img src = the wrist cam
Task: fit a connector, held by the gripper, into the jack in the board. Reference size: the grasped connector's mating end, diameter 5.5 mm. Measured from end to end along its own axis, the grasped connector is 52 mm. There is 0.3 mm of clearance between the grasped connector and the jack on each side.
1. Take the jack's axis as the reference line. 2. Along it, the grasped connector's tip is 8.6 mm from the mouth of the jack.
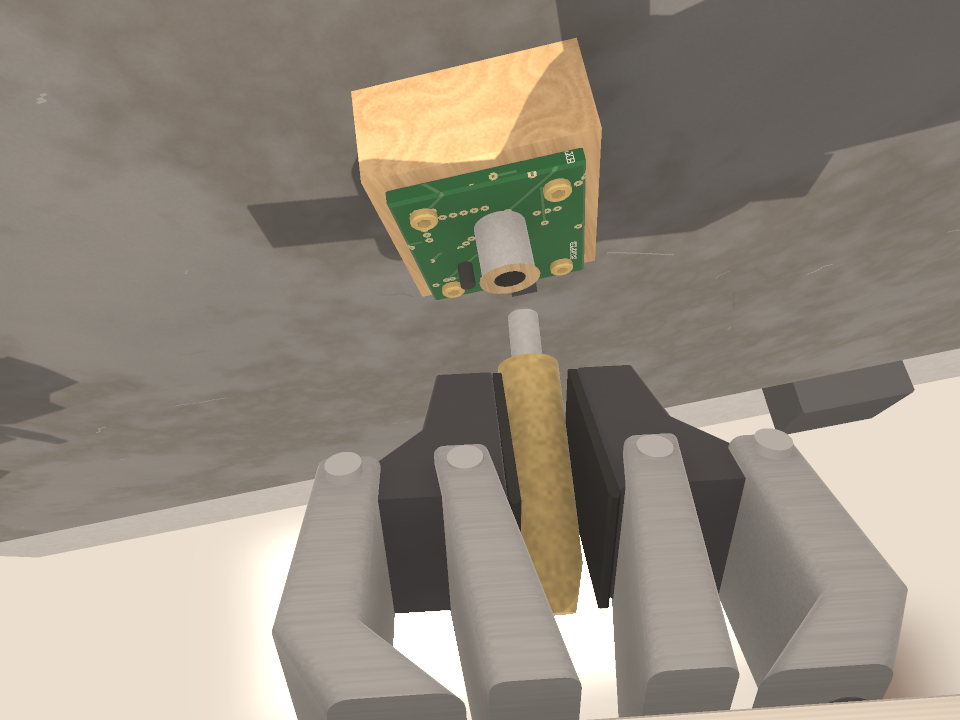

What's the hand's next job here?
Swing the connector's back end 4.8° to the right and 5.4° away from the viewer, pivoting on its tip. Shift the connector 1.1 mm to the left and 2.6 mm away from the viewer. Then slide it straight in.
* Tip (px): (522, 312)
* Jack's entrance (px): (509, 279)
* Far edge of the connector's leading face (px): (523, 317)
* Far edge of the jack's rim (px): (511, 286)
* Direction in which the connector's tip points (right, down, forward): [-0.06, -0.90, 0.43]
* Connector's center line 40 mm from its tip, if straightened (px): (566, 534)
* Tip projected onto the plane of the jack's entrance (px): (514, 271)
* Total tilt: 7.2°
